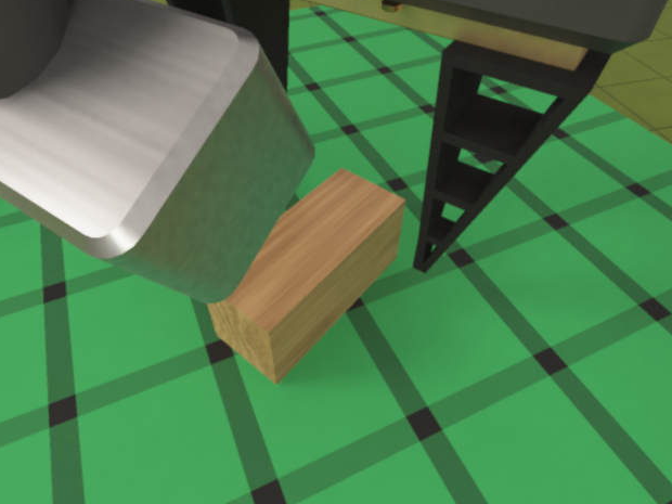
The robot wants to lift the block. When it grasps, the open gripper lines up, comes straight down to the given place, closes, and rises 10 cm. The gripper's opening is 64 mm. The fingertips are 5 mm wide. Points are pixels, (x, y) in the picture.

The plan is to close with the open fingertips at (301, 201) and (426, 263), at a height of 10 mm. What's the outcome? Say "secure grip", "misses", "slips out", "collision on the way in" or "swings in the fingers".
secure grip
